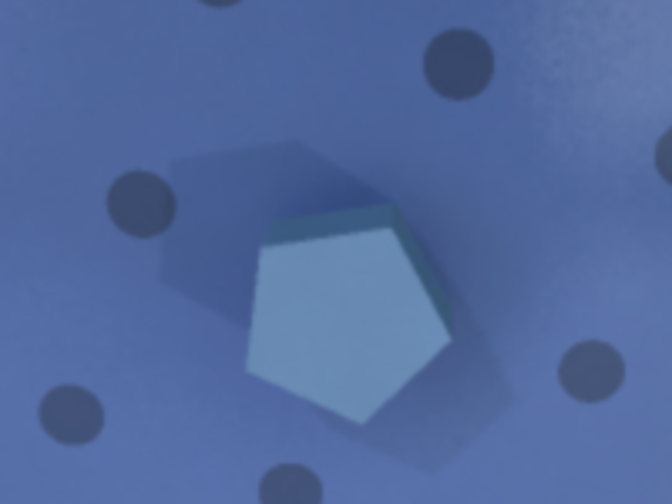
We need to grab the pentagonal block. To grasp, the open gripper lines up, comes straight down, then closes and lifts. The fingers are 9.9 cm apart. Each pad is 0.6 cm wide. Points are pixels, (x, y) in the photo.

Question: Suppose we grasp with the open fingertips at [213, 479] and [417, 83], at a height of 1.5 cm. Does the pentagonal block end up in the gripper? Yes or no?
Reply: Yes
